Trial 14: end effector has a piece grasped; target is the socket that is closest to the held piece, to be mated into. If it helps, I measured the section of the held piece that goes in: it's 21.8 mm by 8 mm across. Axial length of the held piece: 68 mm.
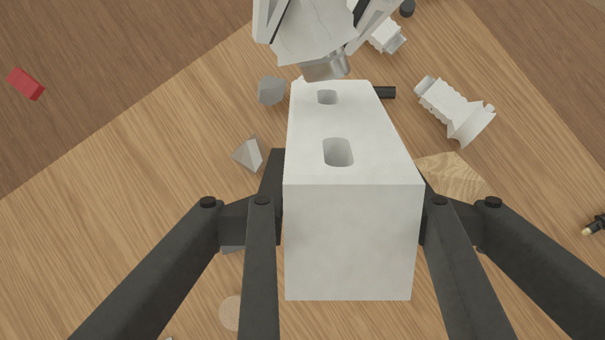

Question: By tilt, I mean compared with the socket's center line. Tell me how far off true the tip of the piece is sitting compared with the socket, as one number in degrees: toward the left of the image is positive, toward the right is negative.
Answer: -22°
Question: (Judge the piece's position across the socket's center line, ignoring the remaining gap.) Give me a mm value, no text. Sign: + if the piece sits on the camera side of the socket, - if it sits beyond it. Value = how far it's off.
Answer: 9.6
